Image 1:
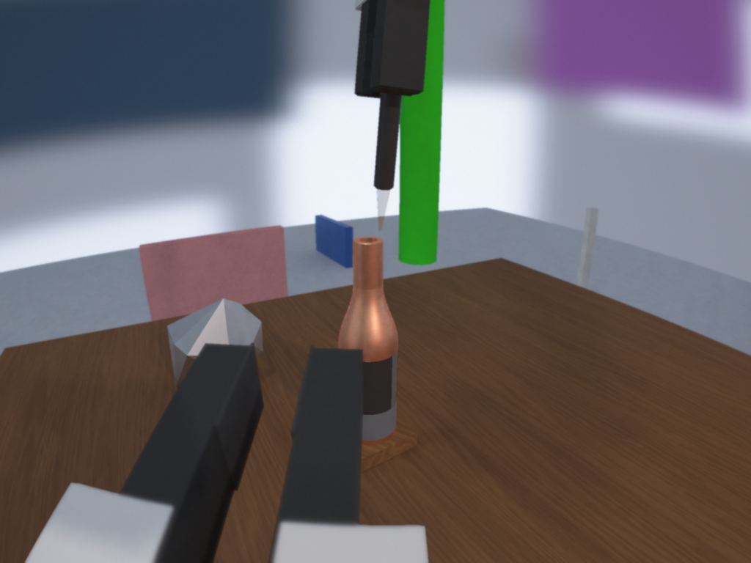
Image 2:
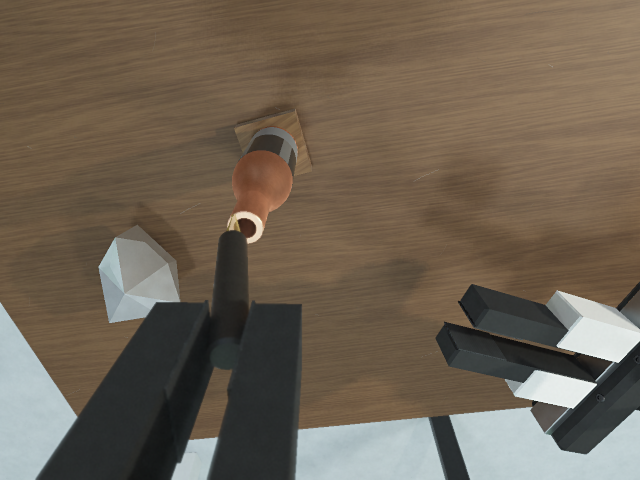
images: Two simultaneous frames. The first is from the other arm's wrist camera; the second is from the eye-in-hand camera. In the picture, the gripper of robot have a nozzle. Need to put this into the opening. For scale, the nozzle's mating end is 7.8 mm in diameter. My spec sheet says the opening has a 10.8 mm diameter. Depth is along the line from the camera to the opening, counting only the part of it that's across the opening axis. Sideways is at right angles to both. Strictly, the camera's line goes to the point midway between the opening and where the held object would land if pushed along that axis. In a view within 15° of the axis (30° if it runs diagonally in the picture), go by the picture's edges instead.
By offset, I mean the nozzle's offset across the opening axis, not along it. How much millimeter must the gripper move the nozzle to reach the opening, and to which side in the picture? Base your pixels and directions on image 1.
7 mm to the left
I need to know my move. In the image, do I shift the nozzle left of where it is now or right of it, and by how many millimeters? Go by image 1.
Left of it, 7 mm
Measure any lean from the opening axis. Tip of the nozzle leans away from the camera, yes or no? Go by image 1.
Yes
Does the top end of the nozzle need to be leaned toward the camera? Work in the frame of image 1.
No
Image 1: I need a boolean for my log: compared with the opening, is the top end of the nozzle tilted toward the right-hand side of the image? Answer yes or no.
yes
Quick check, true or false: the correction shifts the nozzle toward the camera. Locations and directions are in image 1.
True
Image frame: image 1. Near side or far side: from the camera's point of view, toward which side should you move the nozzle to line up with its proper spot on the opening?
Near side
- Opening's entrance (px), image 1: [367, 239]
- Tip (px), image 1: [379, 230]
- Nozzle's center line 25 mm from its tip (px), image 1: [383, 188]
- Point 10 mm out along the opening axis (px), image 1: [367, 222]
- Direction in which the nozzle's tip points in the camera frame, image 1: [-0.07, 0.88, 0.47]
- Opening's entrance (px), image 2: [245, 228]
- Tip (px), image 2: [234, 215]
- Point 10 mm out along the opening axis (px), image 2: [241, 238]
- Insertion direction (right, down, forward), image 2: [0.00, -0.48, 0.88]
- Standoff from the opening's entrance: 4 mm
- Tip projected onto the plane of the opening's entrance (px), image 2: [235, 211]
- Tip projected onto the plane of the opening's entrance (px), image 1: [379, 237]
